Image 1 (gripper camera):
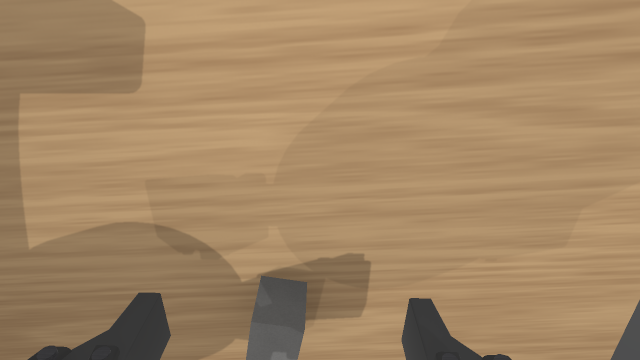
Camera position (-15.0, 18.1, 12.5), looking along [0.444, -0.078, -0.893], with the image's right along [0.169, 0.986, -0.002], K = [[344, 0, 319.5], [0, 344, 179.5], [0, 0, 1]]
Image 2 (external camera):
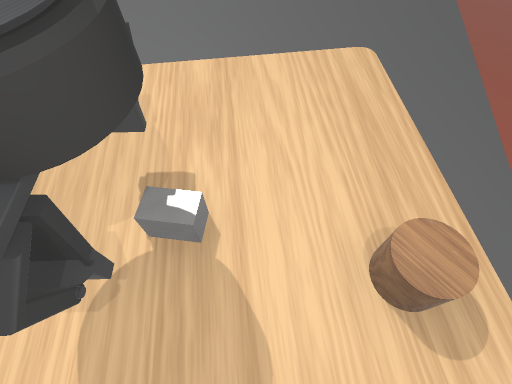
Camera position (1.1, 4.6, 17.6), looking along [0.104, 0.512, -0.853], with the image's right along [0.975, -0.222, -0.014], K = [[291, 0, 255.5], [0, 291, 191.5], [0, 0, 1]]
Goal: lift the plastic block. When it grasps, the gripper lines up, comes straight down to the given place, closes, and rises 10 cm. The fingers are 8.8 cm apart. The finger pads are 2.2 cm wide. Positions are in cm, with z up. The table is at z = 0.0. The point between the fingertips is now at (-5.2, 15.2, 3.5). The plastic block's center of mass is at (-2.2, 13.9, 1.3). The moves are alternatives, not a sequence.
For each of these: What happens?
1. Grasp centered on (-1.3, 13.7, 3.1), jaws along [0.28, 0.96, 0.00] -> The fingers miss it, and close on air.
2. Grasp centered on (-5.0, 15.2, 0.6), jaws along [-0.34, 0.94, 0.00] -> It slips out as the fingers close.
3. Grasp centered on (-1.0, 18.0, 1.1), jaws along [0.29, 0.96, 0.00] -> A finger hits the plastic block on the way in.
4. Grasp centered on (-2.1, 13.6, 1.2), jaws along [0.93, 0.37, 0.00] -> It's held firmly, and lifts cleanly.
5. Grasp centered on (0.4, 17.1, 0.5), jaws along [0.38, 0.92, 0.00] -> A finger hits the plastic block on the way in.
